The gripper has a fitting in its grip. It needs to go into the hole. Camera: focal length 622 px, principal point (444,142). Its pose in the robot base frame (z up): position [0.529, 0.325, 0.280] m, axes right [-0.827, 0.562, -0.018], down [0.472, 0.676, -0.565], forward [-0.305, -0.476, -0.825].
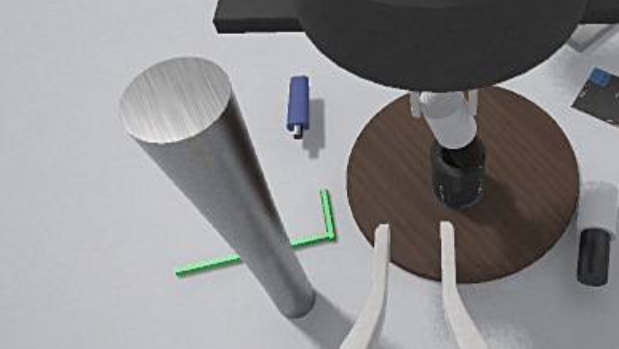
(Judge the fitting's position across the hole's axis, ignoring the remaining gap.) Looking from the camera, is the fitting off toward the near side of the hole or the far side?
Near side

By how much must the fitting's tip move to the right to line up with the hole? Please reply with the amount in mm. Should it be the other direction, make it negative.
-4

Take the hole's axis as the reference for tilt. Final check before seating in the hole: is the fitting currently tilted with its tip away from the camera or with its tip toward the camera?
It is tilted with its tip 5° away from the camera.

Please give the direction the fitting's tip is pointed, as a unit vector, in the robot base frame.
[-0.25, 0.06, -0.97]

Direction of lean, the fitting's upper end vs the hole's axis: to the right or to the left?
left

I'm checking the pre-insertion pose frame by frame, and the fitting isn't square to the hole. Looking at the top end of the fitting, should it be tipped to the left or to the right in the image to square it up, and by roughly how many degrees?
To the right, about 14°

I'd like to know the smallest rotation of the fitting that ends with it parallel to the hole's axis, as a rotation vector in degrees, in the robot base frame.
[-4, -14, 0]
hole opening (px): (458,152)
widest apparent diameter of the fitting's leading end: 29 px
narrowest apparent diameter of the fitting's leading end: 25 px
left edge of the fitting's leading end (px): (453,155)
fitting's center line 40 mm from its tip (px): (443,105)
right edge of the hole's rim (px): (475,152)
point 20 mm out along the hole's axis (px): (457,125)
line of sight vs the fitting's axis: 31 degrees
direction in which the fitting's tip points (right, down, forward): [0.26, 0.47, 0.84]
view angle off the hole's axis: 33 degrees
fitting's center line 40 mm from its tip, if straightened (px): (469,95)
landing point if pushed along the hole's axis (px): (467,159)
